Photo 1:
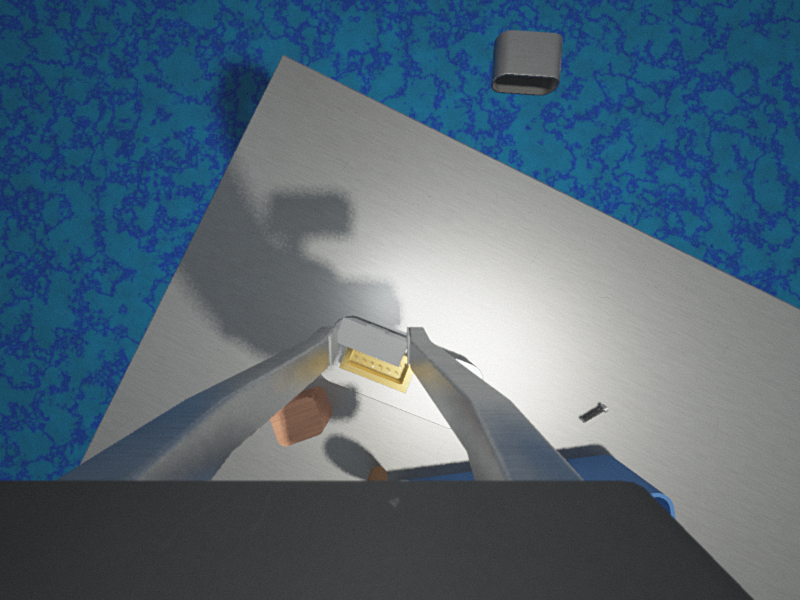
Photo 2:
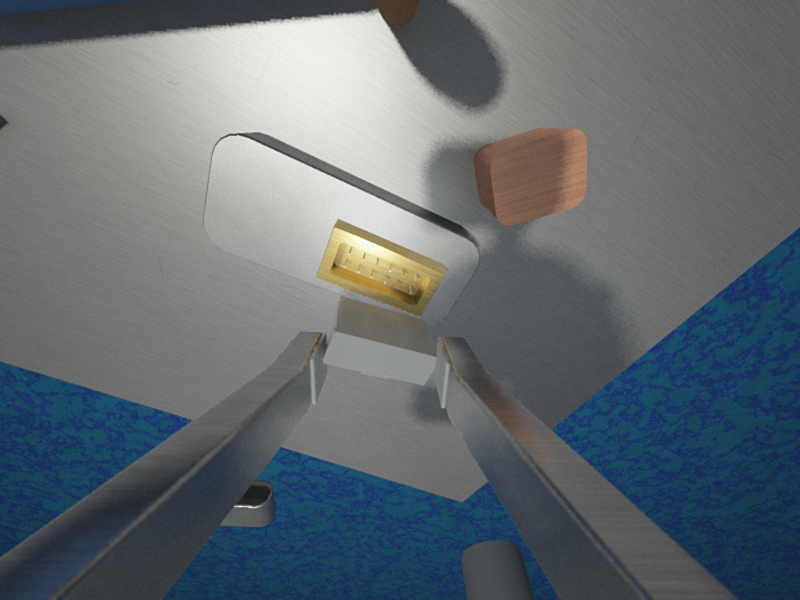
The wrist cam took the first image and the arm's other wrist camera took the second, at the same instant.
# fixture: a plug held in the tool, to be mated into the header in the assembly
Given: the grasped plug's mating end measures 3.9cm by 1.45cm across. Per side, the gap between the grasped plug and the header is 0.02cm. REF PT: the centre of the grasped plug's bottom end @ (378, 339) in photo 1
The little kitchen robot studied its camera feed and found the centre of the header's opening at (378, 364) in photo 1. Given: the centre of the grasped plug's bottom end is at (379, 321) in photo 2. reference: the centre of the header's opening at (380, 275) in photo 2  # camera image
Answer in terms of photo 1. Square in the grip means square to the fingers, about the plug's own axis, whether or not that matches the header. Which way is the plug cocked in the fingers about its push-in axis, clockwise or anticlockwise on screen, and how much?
clockwise, 20.9°

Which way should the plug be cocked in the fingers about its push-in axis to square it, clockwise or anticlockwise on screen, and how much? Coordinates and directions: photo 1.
anticlockwise, 20.9°

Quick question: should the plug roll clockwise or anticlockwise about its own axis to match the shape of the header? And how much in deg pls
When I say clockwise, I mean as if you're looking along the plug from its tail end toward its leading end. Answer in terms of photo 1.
0.8 deg clockwise

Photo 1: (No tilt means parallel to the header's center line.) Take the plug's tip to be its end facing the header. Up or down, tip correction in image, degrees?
Up 2.8°

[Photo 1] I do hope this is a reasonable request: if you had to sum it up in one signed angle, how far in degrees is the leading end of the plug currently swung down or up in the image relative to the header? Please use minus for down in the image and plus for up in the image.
-2.8°

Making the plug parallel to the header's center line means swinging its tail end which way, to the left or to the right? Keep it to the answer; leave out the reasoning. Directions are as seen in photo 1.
right

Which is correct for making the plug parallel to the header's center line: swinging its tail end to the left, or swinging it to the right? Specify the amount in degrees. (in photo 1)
6.4 deg right

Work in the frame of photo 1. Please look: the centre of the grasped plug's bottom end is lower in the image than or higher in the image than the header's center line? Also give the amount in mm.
17.9 mm higher

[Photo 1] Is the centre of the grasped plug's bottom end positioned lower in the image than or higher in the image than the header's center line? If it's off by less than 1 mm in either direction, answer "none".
higher
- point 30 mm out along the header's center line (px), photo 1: (375, 375)
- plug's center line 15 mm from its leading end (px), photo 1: (373, 341)
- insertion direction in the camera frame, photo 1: [0.00, 0.00, 1.00]
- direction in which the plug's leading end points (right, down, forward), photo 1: [0.11, 0.05, 0.99]
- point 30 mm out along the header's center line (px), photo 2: (376, 315)
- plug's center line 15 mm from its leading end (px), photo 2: (381, 345)
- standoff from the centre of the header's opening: 7.2 mm
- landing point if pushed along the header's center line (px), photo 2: (379, 312)
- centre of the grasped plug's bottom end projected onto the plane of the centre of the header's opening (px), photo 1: (378, 337)
